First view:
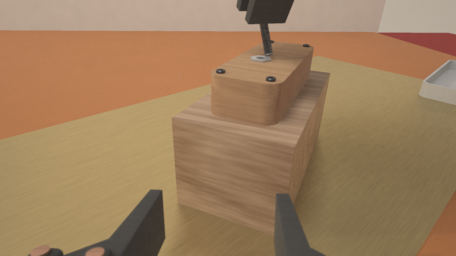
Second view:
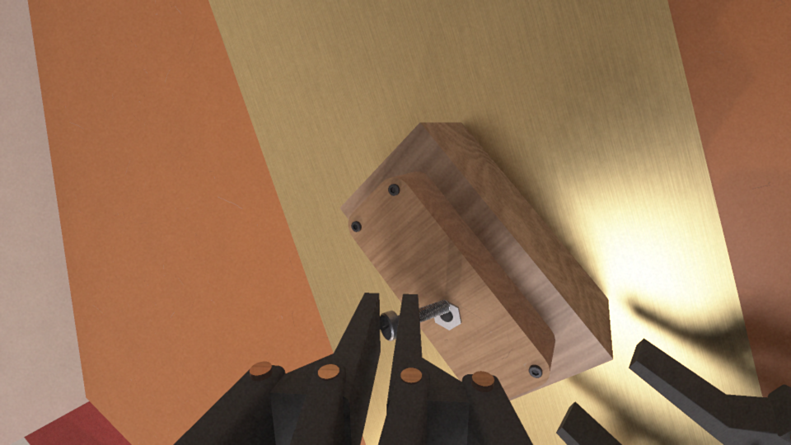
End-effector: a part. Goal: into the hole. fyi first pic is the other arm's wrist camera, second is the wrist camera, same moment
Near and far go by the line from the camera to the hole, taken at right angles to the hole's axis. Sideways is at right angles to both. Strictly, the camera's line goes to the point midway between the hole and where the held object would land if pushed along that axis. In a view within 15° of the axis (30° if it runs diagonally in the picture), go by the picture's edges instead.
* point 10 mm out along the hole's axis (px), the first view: [262, 39]
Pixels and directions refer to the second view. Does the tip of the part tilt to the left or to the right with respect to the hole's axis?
right
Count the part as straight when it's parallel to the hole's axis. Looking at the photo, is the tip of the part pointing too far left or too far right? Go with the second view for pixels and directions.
It's pointing too far right.
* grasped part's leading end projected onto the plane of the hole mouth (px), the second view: [447, 304]
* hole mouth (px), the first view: [261, 58]
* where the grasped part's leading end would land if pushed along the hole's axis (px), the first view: [268, 57]
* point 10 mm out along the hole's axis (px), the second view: [436, 328]
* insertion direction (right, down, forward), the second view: [0.46, -0.23, 0.86]
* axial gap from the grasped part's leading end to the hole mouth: 1.3 mm
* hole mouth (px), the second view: [446, 315]
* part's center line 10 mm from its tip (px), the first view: [266, 37]
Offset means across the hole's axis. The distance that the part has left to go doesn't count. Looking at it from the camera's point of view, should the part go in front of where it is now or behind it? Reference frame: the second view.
behind
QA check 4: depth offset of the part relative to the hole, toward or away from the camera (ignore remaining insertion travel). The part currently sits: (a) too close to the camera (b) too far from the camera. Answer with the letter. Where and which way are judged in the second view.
a
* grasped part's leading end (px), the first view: [269, 55]
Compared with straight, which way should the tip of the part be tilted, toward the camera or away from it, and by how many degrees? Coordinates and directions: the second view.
Away from the camera, 16°
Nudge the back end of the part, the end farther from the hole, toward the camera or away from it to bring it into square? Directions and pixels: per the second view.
Toward the camera
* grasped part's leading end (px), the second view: [446, 305]
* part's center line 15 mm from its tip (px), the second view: [413, 317]
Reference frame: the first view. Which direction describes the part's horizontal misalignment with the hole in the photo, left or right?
Right
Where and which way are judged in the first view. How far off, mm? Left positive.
-4.3 mm
